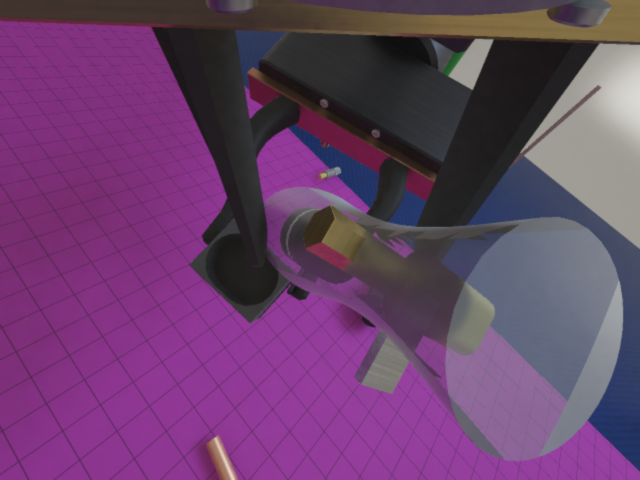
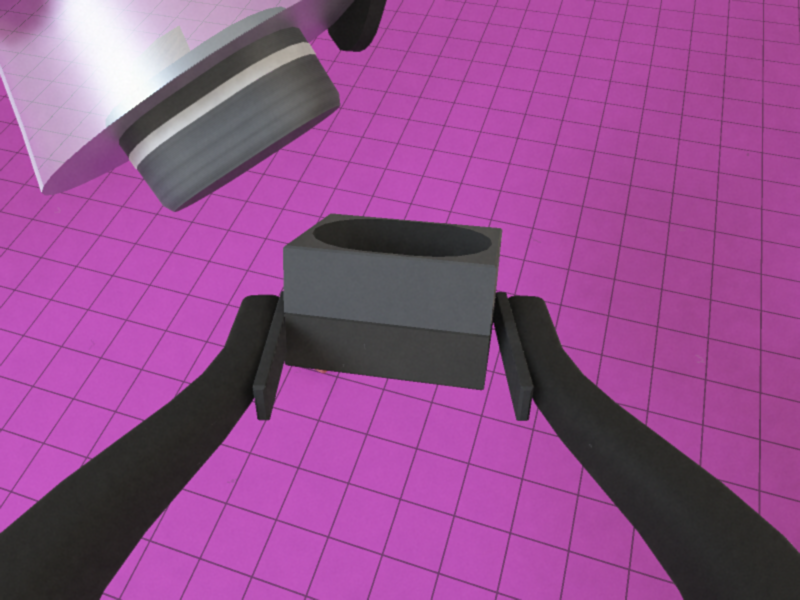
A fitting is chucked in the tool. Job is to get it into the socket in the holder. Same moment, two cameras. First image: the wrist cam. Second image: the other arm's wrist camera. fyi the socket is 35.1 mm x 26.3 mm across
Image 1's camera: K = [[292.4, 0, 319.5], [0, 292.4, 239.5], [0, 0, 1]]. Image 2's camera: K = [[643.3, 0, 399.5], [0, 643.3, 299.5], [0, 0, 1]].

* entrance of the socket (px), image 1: (241, 268)
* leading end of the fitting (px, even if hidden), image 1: (314, 240)
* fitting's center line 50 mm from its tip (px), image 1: (403, 282)
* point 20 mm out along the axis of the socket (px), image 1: (228, 265)
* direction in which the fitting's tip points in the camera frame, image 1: [-0.46, -0.21, 0.86]
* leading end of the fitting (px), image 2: (258, 159)
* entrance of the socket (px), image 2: (402, 235)
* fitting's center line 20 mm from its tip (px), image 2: (176, 36)
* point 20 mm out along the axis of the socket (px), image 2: (407, 130)
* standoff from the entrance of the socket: 17.1 mm
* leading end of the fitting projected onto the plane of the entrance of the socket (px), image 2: (261, 269)
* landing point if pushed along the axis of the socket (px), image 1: (314, 246)

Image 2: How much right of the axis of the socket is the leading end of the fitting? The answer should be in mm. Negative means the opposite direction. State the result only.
-24.4

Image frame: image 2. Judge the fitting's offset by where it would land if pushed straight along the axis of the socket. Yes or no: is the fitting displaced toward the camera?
Yes

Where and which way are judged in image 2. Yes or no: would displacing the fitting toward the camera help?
No

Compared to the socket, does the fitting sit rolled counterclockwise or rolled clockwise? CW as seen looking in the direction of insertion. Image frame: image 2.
counterclockwise

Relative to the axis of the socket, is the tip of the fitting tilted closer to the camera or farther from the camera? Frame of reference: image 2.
closer

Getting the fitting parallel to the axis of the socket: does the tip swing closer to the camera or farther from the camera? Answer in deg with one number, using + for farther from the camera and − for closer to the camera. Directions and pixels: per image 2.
7

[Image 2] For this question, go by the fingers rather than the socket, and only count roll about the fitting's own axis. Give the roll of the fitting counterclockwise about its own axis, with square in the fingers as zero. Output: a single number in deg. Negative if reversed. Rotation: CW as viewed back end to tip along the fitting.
-32

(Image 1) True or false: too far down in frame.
False

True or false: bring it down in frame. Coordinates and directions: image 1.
True
